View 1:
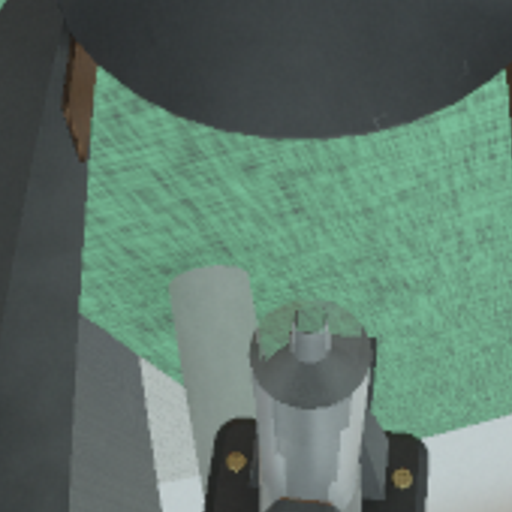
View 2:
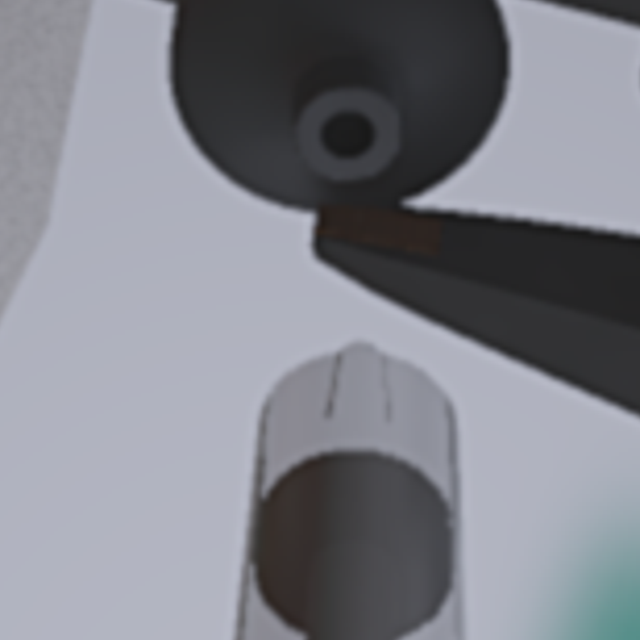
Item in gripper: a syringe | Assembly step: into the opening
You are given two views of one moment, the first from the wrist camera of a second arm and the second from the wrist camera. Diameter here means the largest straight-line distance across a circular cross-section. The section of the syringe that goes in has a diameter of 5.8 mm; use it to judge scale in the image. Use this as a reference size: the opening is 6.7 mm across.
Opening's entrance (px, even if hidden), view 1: (304, 90)
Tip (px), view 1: (310, 319)
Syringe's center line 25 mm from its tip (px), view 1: (310, 386)
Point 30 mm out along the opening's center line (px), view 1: (305, 251)
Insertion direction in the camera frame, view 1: [-0.01, -0.74, -0.68]
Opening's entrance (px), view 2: (347, 135)
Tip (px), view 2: (360, 361)
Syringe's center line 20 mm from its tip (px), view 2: (356, 491)
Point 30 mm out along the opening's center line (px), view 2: (361, 257)
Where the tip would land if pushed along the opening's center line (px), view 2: (338, 138)
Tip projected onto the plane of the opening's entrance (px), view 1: (309, 83)
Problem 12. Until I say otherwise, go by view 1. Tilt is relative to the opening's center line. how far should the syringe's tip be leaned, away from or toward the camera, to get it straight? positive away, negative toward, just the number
+4°
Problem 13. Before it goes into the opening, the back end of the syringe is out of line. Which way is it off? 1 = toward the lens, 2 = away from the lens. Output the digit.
2
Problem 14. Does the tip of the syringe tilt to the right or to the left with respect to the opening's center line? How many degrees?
0°
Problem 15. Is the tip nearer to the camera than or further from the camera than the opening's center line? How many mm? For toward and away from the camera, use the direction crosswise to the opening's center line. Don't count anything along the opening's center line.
1 mm further
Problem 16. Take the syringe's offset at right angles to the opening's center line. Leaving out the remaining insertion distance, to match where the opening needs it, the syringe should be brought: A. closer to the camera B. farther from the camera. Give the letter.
A
